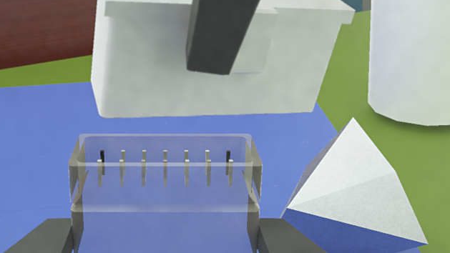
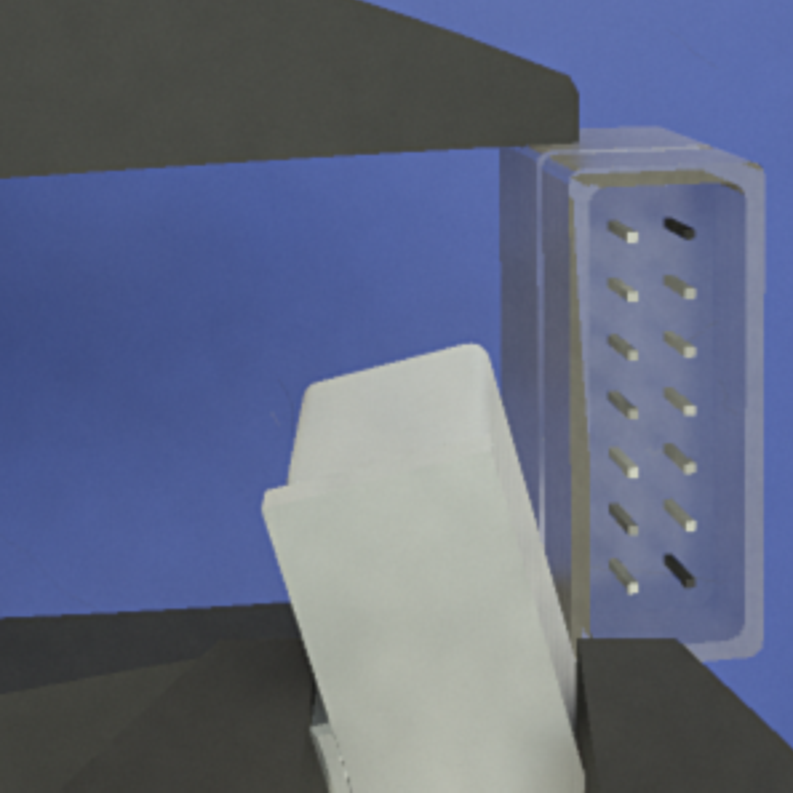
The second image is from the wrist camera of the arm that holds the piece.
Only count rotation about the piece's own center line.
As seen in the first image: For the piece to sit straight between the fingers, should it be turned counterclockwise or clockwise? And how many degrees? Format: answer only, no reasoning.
clockwise, 15°
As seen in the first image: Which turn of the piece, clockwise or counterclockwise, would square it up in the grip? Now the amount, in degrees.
clockwise, 15°
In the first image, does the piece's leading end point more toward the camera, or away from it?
away
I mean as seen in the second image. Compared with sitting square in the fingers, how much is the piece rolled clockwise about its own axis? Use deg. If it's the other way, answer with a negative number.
-15
